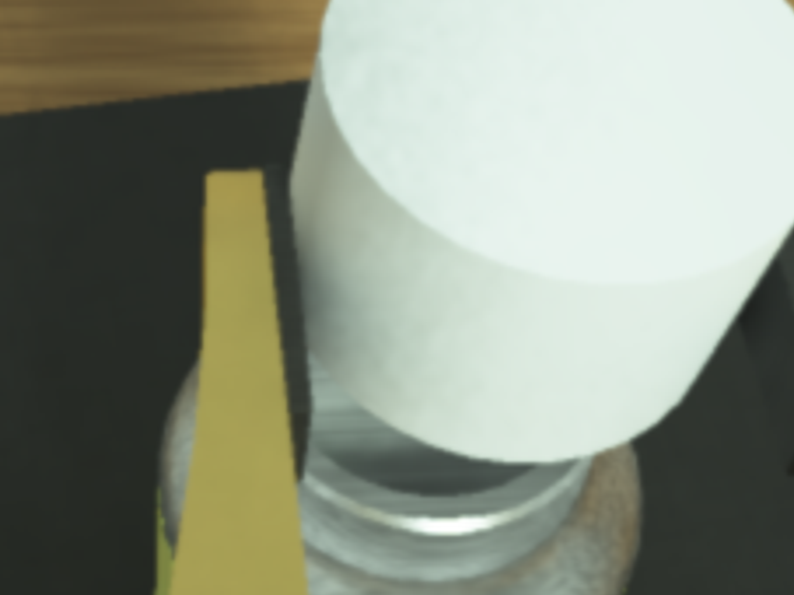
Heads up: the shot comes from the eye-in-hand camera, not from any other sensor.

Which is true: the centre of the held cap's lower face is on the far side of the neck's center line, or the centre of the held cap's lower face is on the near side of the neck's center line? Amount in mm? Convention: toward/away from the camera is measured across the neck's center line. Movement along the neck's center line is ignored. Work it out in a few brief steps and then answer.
Lower end at [494, 269], neck at [425, 364]
Gap along the axis ≈ 15.4 mm
Pushed straight on, it lands at [468, 362]
Its miss has a component of 12.7 px to the far side
Scale that way ≈ 8.57 px/mm
Offset = 12.7 / 8.57 = 1.5 mm
Final answer: 1.5 mm to the far side
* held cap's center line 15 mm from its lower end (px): [534, 170]
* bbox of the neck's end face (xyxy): [249, 224, 602, 520]
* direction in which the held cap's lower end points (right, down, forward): [-0.03, 0.55, 0.83]
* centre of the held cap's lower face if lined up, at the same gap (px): [447, 271]
